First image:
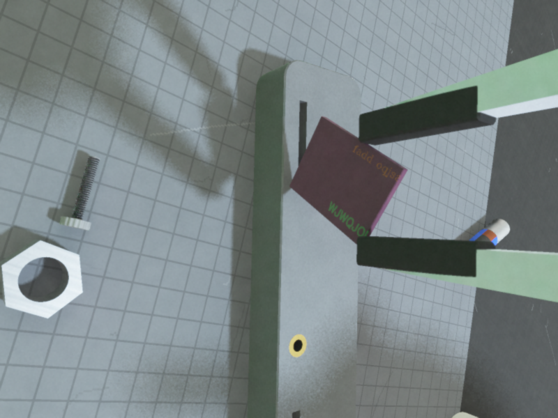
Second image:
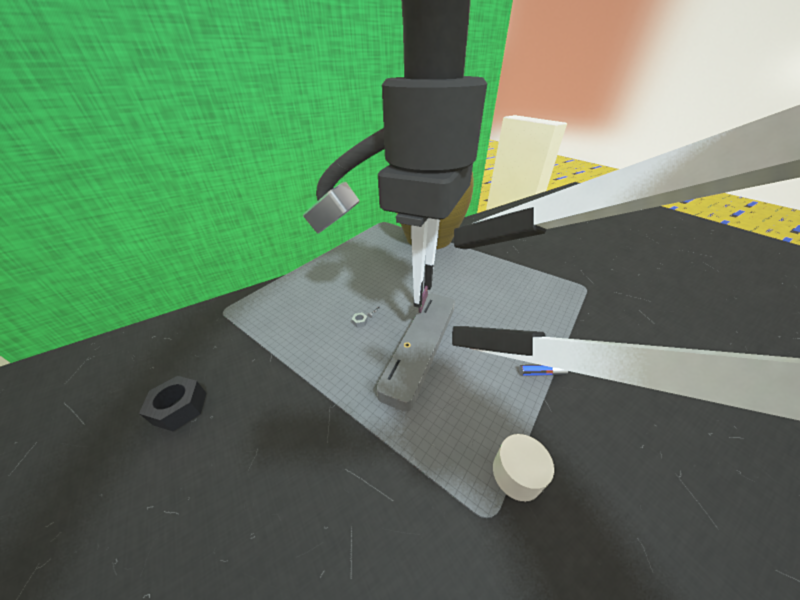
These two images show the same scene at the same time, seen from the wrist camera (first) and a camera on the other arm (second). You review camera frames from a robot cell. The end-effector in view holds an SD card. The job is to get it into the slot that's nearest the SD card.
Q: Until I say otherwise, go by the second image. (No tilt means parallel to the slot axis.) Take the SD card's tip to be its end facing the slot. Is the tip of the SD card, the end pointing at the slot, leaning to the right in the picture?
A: Yes
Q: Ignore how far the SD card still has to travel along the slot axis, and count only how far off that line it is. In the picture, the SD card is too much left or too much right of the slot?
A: Too much left
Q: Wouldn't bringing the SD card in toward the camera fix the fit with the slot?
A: No
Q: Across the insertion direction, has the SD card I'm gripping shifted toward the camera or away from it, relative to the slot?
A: It has shifted toward the camera.
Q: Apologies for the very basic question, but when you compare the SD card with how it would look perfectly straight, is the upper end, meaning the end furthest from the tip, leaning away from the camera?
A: No
